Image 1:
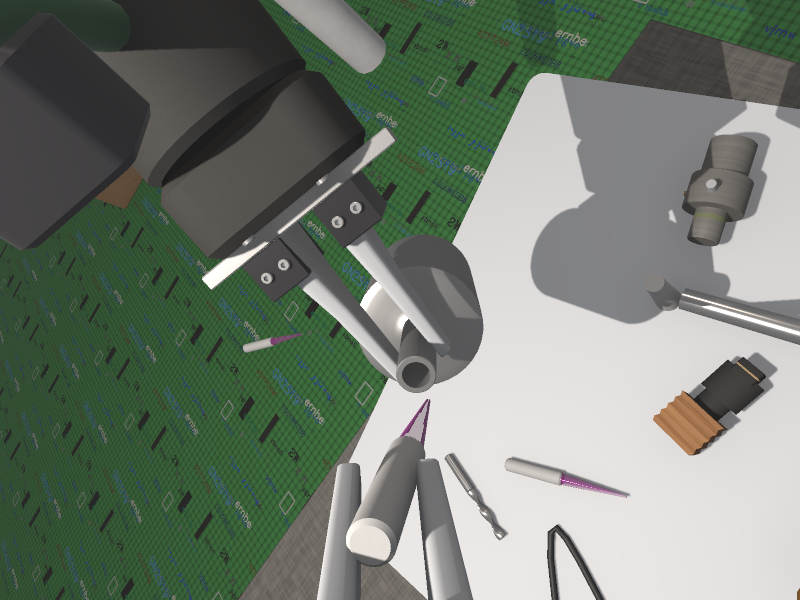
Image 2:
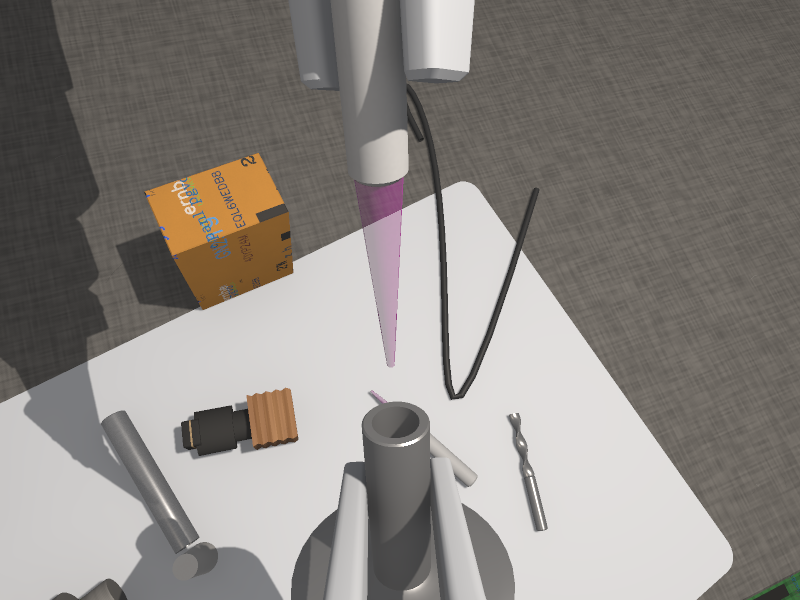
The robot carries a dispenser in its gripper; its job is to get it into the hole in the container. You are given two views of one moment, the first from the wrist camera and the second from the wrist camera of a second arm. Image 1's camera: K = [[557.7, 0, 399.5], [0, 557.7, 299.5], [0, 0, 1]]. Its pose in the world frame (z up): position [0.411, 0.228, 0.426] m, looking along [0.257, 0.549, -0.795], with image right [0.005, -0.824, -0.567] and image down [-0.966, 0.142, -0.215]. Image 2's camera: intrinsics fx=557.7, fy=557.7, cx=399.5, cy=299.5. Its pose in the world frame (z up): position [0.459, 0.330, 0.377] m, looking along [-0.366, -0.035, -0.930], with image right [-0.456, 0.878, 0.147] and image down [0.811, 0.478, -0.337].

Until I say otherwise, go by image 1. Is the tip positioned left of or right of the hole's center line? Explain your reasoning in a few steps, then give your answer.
Tip at (428, 401), hole at (416, 375)
Gap along the axis ≈ 10.2 mm
Pushed straight in, it lands at (428, 387)
Its miss has a component of 12.7 px right
Scale that way ≈ 2.76 px/mm
Offset = 12.7 / 2.76 = 4.6 mm
=> right
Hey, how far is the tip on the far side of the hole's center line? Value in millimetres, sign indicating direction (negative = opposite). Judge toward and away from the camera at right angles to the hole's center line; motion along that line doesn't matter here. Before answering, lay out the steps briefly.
Image 1: tip at (428, 401), hole at (416, 375)
Image 2: tip at (390, 364), hole at (395, 421)
Let g be the gap along the axis, d the offset away from image 1's camera, and s the offset to the right in image 1
s ≈ 4.6 mm
In image 1 it looks 8.6 mm out along the axis: 0.42 g + 0.91 d - 0.02 s = 8.6
In image 2 it looks 12.1 mm out along the axis: 0.76 g + 0.5 d + 0.41 s = 12.1
Solving: g = 10.3 mm, d = 4.8 mm
=> 4.8
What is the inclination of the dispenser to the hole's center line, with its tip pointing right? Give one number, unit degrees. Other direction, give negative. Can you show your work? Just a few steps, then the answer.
Tip at (428, 401)
50 mm back along its center line: (404, 460)
If it were straight, that would be at (426, 490)
The difference has a component of 23.3 px left
At about 3.86 px/mm, that's 23.3 / 3.86 = 6.0 mm
Its tail end leans asin(6.0 / 50) = 7° that way, so its tip points right
=> 7
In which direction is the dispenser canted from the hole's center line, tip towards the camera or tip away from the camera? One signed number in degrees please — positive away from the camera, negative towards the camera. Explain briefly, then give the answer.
Tip at (428, 401)
50 mm back along its center line: (404, 460)
If it were straight, that would be at (426, 490)
The difference has a component of 27.0 px towards the camera
At about 3.32 px/mm, that's 27.0 / 3.32 = 8.1 mm
Its tail end leans asin(8.1 / 50) = 9° that way, so its tip points away from the camera
=> 9
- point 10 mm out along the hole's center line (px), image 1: (415, 387)
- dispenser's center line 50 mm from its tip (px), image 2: (376, 146)
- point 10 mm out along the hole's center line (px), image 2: (393, 383)
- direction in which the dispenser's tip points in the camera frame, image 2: [0.03, 0.77, 0.64]
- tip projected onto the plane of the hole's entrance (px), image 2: (392, 402)
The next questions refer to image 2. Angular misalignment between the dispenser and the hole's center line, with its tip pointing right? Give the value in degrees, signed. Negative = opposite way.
1
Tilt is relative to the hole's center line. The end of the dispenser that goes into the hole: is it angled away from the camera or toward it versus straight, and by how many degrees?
Away from the camera, 12°
